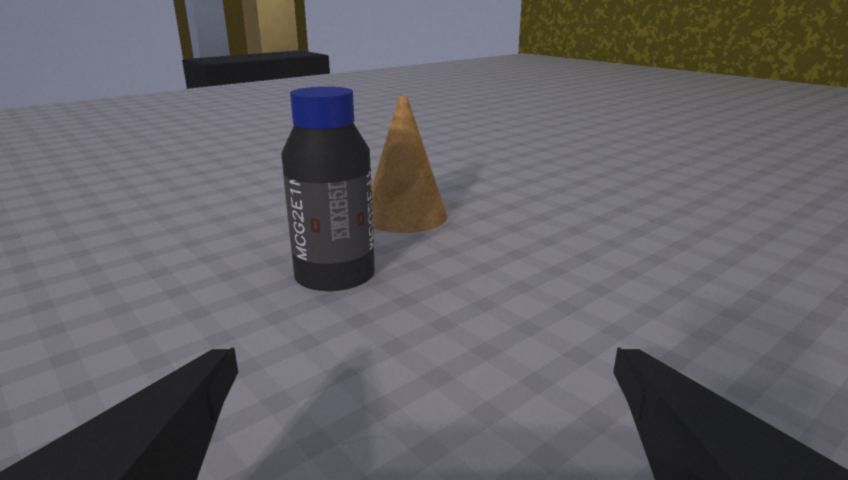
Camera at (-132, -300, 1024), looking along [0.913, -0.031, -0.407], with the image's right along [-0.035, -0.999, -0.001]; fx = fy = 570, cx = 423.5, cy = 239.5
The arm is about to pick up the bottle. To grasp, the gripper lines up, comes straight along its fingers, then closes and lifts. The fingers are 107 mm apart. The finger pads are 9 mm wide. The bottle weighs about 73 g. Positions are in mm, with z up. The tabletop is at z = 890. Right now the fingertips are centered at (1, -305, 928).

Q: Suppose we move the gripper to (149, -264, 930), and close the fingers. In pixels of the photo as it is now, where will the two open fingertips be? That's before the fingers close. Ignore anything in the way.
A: (231, 186) and (438, 186)

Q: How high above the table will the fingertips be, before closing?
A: 40 mm

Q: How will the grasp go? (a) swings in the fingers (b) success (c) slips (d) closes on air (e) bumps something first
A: b
